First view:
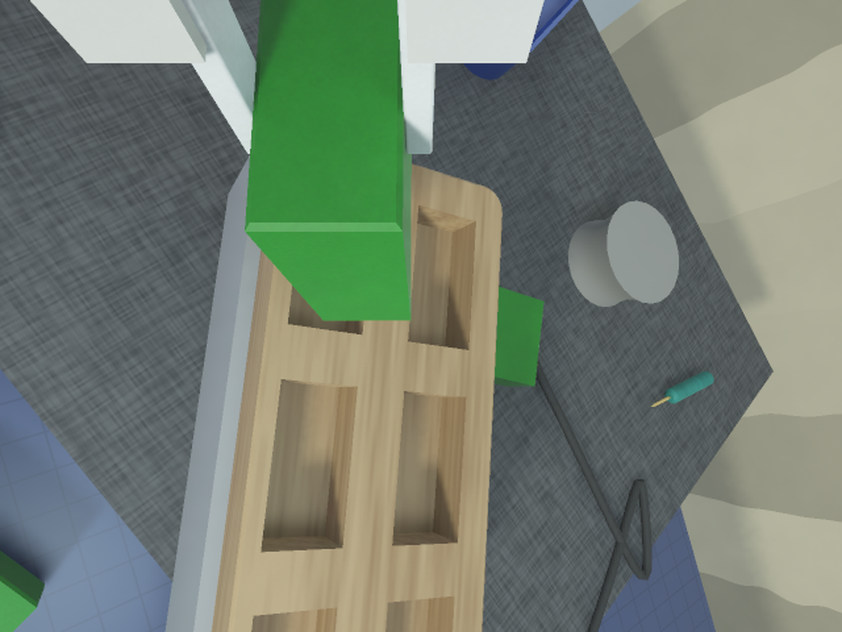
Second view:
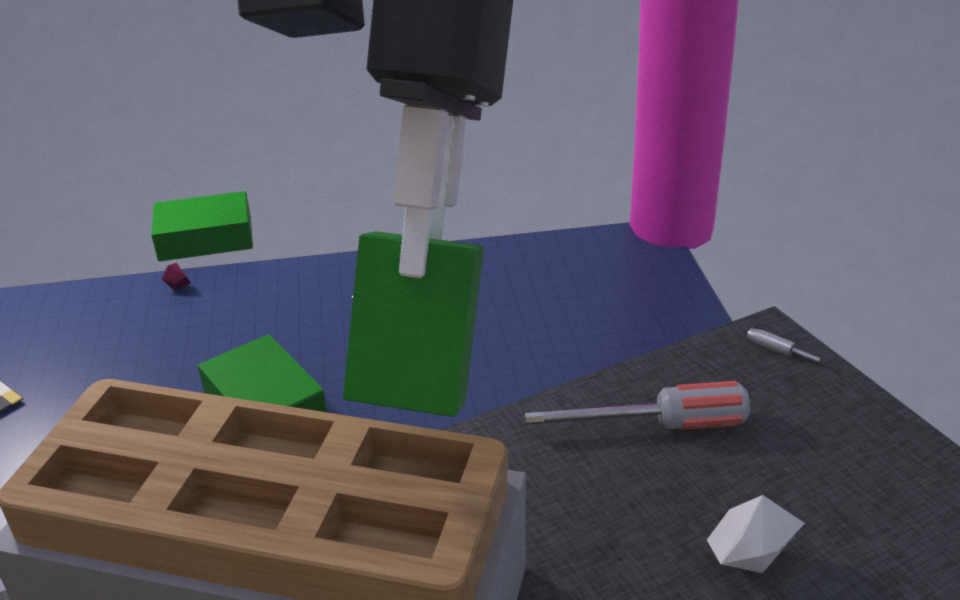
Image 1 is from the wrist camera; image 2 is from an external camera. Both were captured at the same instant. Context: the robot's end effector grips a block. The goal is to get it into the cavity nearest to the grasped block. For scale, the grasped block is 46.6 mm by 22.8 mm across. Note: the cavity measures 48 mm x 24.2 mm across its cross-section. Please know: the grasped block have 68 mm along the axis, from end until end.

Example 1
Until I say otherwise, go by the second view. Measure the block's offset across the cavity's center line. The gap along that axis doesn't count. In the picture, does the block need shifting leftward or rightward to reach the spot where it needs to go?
It needs shifting rightward.
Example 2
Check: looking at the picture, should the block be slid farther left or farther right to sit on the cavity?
Farther right
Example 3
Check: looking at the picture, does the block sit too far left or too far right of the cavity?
Too far left
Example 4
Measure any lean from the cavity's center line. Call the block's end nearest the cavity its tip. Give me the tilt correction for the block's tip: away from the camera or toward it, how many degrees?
Away from the camera, 27°
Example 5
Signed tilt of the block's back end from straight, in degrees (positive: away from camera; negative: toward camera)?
+27°
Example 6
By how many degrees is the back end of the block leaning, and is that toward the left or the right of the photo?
11°, toward the right.
